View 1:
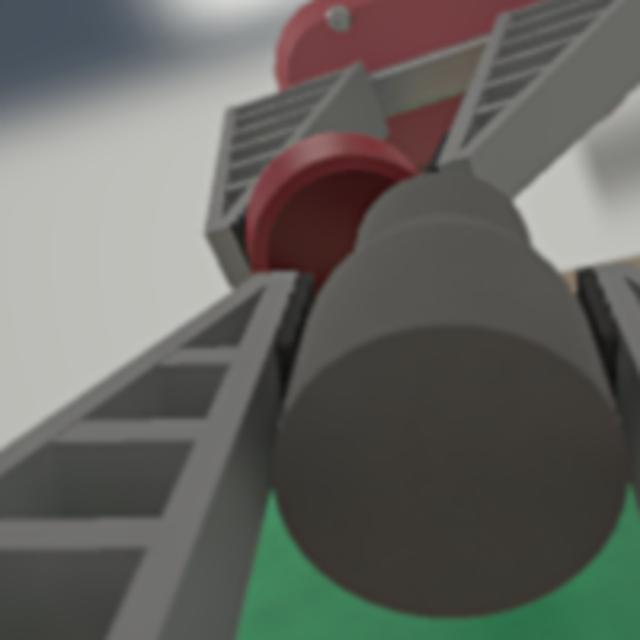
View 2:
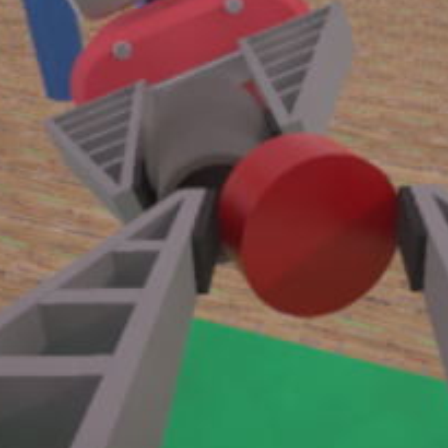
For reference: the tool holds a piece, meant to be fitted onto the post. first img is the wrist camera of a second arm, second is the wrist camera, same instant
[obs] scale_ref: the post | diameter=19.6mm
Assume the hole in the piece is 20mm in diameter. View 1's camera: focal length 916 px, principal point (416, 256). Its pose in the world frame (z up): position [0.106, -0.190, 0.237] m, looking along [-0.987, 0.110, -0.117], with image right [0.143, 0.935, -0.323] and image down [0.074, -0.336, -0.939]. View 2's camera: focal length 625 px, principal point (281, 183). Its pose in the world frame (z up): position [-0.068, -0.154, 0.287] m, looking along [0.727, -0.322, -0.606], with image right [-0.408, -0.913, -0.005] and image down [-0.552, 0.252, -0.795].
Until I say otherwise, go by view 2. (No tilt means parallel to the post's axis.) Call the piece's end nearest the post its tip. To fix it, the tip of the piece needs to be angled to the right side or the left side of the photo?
It needs to be angled to the right side.

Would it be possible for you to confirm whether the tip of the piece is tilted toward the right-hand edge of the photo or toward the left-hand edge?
It is tilted toward the left-hand edge.
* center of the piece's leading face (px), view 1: (352, 252)
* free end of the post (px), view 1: (444, 255)
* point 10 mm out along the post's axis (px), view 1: (443, 222)
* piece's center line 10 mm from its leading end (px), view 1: (341, 226)
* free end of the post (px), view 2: (220, 211)
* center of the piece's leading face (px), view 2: (293, 209)
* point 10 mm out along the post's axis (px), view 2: (224, 239)
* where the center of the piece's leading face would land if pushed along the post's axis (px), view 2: (287, 194)
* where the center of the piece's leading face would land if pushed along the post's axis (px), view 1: (348, 271)

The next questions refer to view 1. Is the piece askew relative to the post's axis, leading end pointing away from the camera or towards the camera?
towards

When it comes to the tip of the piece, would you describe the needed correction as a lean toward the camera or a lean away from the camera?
Away
